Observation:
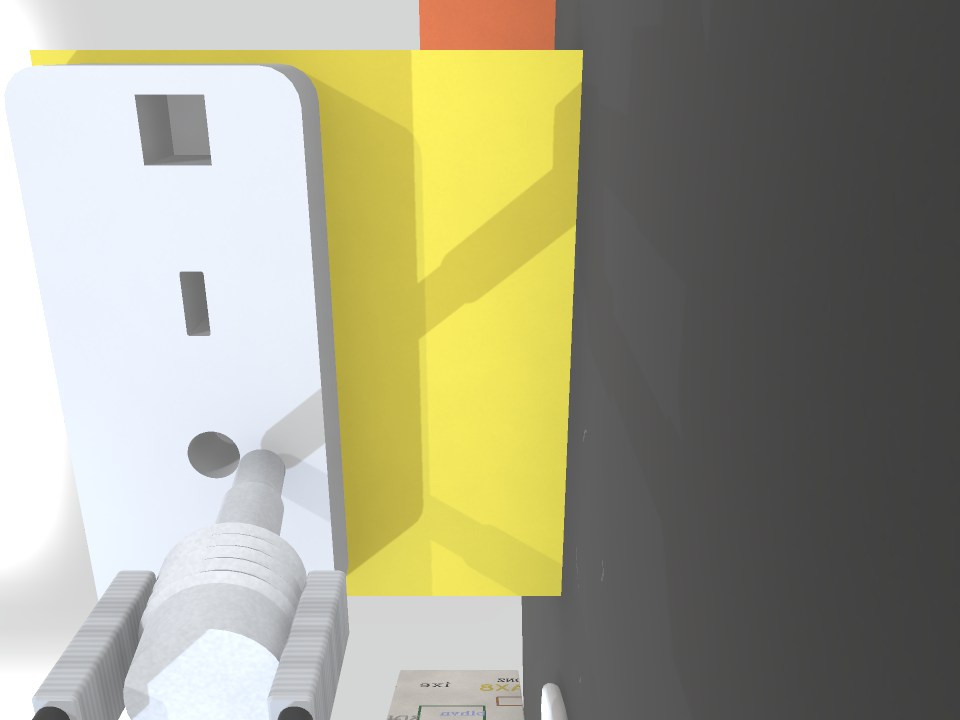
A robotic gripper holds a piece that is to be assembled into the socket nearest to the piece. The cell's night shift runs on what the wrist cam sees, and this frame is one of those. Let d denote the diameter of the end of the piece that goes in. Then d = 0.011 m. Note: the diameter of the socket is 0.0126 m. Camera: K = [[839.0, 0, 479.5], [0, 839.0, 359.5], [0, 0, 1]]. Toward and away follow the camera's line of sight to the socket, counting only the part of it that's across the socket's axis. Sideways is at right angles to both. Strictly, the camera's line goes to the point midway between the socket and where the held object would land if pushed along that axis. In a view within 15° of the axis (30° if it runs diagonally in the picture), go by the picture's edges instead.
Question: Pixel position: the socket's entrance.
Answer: (213, 455)
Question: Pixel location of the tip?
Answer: (261, 469)
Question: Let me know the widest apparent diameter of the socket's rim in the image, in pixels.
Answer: 53
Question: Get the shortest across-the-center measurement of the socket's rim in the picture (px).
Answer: 45
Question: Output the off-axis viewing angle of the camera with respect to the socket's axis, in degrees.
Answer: 32
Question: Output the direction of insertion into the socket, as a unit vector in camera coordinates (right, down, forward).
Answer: [0.00, -0.35, 0.94]
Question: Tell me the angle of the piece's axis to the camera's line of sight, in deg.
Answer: 28
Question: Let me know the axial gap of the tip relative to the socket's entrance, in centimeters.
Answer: 0.35
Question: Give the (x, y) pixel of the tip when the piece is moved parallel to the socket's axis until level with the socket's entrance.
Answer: (265, 462)
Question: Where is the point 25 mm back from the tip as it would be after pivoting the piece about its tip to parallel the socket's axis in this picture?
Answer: (232, 525)
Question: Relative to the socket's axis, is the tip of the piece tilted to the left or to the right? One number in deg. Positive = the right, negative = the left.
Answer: -6
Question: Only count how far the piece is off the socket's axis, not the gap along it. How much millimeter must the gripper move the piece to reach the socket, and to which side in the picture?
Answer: 11.4 mm to the left
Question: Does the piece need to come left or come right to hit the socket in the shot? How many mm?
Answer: Left, 11.4 mm
